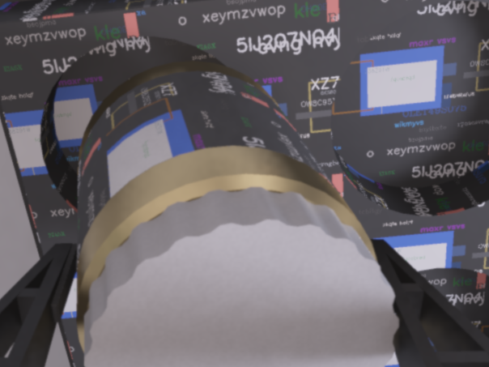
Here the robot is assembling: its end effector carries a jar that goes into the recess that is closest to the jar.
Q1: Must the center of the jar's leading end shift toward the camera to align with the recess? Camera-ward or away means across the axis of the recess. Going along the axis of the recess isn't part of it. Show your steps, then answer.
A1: Leading end at (187, 163), recess at (152, 147)
Gap along the axis ≈ 12.0 mm
Pushed straight in, it lands at (188, 146)
Its miss has a component of 6.0 px toward the camera
Scale that way ≈ 2.94 px/mm
Offset = 6.0 / 2.94 = 2.0 mm
Final answer: No
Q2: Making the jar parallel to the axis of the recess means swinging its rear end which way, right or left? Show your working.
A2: Leading end at (187, 163)
50 mm back along its center line: (215, 255)
If it were straight, that would be at (179, 253)
The difference has a component of 35.9 px right
At about 4.29 px/mm, that's 35.9 / 4.29 = 8.4 mm
Its rear end leans asin(8.4 / 50) = 10° that way, so its leading end points left
Final answer: Left
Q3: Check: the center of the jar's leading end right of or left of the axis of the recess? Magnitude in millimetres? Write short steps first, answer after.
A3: Leading end at (187, 163), recess at (152, 147)
Gap along the axis ≈ 12.0 mm
Pushed straight in, it lands at (188, 146)
Its miss has a component of 35.9 px right
Scale that way ≈ 3.21 px/mm
Offset = 35.9 / 3.21 = 11.2 mm
Final answer: Right, 11.2 mm
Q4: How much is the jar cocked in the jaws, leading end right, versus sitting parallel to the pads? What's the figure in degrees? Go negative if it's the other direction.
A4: -10
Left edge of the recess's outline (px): (40, 130)
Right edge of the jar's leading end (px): (281, 170)
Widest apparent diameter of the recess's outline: 223 px
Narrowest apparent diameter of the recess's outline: 203 px
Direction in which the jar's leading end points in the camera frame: [-0.17, -0.49, 0.86]
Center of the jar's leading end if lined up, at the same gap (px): (148, 163)
